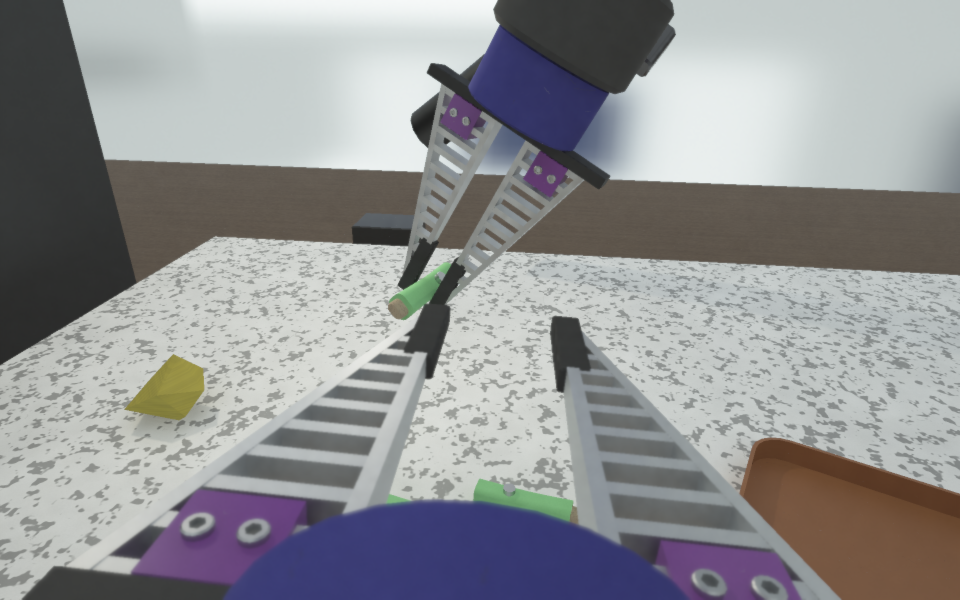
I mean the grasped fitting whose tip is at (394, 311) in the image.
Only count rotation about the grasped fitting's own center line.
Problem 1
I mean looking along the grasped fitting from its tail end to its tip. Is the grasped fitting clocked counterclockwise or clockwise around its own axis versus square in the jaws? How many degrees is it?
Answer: counterclockwise, 18°

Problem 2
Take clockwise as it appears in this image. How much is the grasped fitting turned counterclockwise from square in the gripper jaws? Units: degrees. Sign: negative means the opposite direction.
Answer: -18

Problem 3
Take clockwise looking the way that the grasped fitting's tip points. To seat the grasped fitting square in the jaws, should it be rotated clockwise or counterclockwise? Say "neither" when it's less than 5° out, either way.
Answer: clockwise

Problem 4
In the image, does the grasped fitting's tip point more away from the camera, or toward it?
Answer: toward

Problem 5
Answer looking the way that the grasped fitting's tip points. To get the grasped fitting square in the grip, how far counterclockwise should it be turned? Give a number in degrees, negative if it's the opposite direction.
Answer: -18
